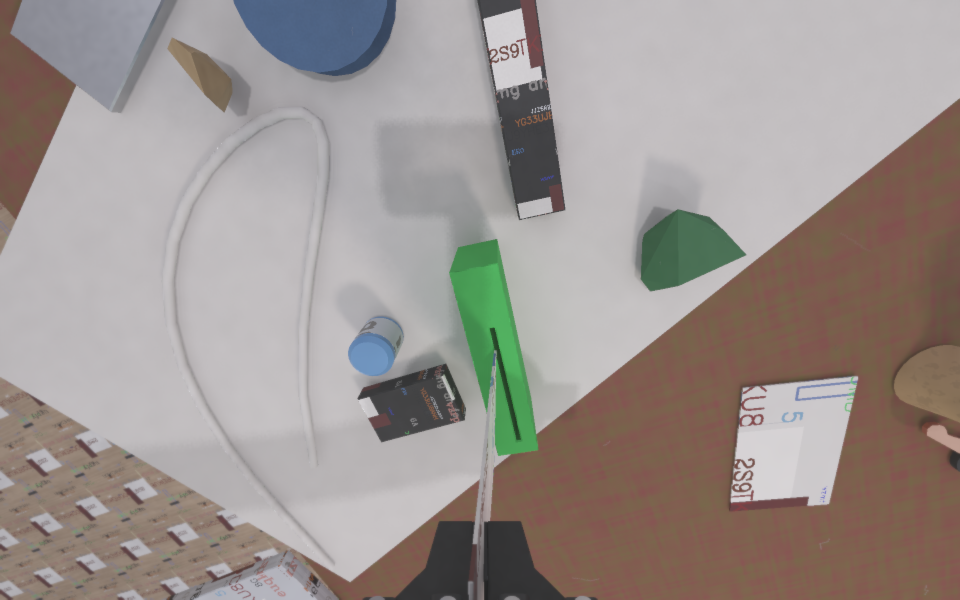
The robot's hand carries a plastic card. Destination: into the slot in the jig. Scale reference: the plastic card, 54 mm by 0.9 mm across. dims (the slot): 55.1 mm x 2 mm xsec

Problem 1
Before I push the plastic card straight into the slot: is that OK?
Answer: Not yet. Swing the plastic card's back end 3° to the right, pivoting on its tip. Turn it 13° anticlockwise, as seen from its back end. Move the plastic card 5.0 mm to the right and 8.2 mm nearer to the camera. Then guide it straight in.
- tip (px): (494, 407)
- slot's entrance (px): (506, 388)
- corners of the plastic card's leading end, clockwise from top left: (494, 353), (496, 353), (494, 455), (492, 455)
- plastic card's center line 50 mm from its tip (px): (485, 514)
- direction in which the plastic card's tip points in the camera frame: [0.09, -0.39, 0.92]
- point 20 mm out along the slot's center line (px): (507, 420)
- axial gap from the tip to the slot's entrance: 1.6 mm
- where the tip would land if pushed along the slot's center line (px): (494, 405)
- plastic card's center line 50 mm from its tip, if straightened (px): (493, 513)
